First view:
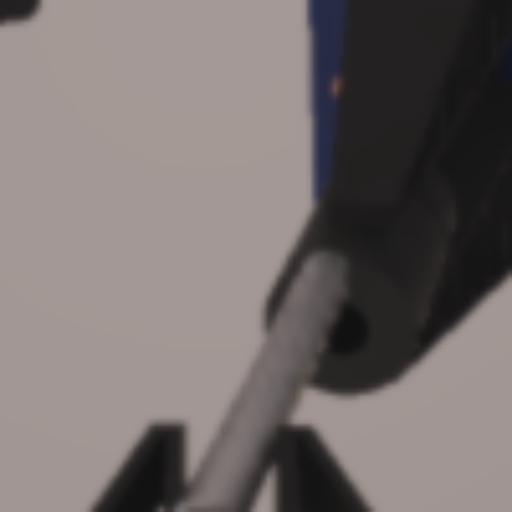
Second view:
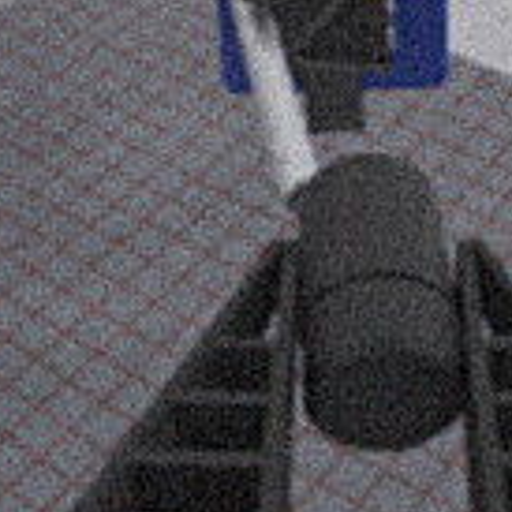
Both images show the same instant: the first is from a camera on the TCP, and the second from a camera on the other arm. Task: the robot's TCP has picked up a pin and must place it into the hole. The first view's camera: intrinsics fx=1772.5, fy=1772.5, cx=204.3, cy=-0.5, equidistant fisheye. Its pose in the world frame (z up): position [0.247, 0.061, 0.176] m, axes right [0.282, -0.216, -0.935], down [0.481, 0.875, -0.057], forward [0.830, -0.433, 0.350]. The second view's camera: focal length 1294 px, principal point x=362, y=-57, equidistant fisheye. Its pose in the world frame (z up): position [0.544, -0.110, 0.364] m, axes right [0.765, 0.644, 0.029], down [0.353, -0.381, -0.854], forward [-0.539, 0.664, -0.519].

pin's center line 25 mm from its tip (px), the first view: x=294, y=344

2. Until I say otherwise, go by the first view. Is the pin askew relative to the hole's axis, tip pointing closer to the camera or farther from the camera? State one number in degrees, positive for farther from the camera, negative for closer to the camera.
8

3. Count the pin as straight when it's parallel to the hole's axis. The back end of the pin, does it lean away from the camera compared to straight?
No
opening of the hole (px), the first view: x=339, y=328
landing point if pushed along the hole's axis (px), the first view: x=330, y=266

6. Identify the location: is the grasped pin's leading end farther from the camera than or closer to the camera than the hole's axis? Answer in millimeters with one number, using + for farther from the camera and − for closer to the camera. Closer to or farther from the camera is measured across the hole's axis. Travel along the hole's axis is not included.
-8

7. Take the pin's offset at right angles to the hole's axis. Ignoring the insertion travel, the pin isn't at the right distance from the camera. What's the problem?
It's too close to the camera.
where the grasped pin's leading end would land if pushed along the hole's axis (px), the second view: x=304, y=206
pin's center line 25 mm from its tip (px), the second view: x=279, y=111
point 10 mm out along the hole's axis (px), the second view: x=363, y=169
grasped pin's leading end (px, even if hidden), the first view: x=327, y=272
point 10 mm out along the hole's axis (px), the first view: x=323, y=366
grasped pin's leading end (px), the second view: x=303, y=198
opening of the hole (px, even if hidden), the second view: x=367, y=210
